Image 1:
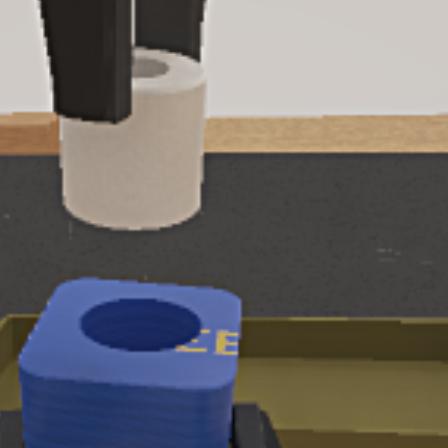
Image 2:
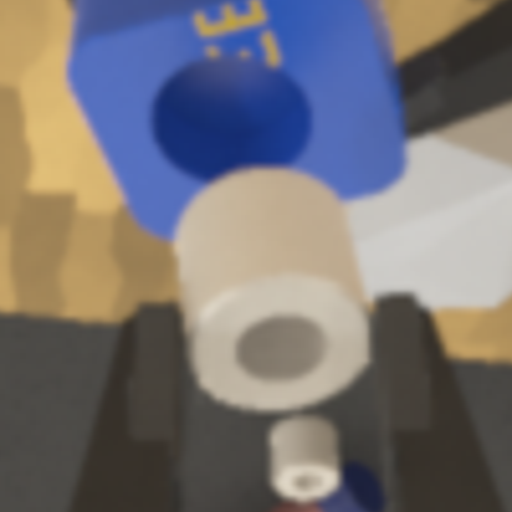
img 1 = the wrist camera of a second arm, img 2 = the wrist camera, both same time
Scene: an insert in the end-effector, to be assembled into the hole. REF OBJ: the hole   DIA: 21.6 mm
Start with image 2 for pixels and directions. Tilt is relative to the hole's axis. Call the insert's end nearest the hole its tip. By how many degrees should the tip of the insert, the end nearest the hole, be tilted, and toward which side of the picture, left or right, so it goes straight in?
4.9° to the right
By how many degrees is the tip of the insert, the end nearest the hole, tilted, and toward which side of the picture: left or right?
4.9° to the left
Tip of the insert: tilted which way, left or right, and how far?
4.9° to the left
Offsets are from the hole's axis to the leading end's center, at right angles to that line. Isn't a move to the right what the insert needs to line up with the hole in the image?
No
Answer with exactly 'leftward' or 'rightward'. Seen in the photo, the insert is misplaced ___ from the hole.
rightward
